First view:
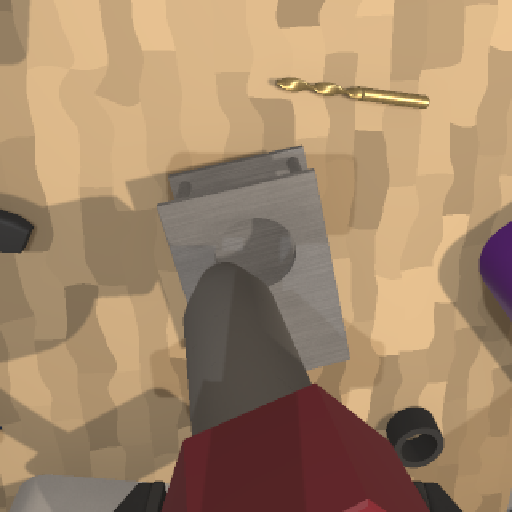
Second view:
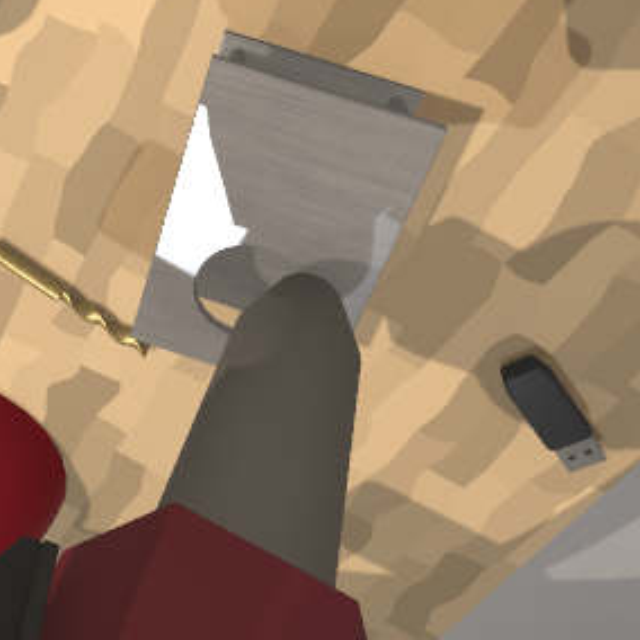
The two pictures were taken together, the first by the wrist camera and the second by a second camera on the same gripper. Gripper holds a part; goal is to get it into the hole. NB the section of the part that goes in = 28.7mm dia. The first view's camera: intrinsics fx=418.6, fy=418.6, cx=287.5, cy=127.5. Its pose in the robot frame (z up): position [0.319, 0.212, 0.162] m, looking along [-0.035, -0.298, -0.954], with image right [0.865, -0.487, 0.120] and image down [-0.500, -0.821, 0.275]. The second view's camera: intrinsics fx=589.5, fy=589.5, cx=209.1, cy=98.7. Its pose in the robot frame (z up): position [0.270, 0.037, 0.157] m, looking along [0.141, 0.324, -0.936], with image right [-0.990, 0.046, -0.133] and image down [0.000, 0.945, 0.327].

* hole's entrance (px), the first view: (256, 254)
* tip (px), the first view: (222, 285)
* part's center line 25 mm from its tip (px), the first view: (234, 331)
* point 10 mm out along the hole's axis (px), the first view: (257, 271)
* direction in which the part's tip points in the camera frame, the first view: [-0.28, -0.19, 0.94]
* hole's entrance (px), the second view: (249, 293)
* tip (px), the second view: (307, 303)
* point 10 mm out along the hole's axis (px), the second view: (246, 319)
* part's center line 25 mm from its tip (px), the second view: (287, 377)
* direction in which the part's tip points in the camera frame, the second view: [0.31, -0.31, 0.90]
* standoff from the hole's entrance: 4.7 mm
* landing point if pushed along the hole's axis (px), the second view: (306, 291)
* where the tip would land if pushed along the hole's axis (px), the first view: (223, 277)
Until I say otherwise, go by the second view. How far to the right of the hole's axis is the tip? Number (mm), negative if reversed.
14.6
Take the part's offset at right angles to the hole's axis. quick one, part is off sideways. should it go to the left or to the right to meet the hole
to the left
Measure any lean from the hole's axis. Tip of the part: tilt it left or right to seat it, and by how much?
Left by 11°
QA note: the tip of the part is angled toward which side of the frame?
Right
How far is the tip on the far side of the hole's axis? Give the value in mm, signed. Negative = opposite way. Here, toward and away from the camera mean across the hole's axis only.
-2.0
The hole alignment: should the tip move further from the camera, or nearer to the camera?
further
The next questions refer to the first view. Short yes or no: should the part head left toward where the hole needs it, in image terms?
No
